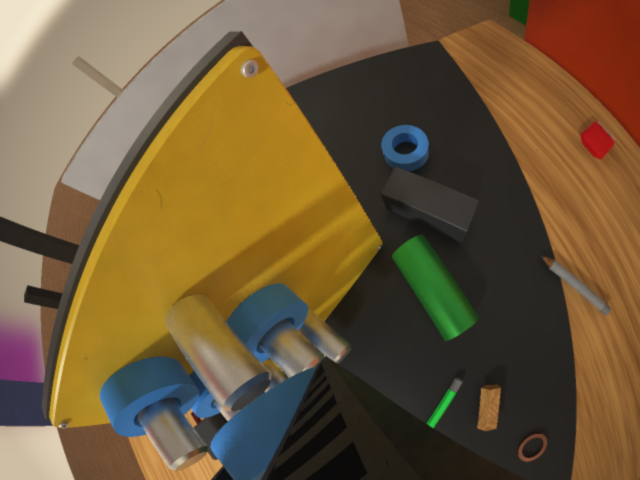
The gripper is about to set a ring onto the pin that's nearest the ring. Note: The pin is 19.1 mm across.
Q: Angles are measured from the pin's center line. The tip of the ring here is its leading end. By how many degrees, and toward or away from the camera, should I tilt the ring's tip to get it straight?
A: 4.2 degrees, toward the camera.
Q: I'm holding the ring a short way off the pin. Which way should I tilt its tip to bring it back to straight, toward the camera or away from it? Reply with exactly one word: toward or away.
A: toward
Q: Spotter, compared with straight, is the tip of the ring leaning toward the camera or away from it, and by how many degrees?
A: Away from the camera, 4.2°
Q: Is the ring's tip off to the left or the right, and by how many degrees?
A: The right, 3.5°
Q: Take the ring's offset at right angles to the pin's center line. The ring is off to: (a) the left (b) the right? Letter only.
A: b
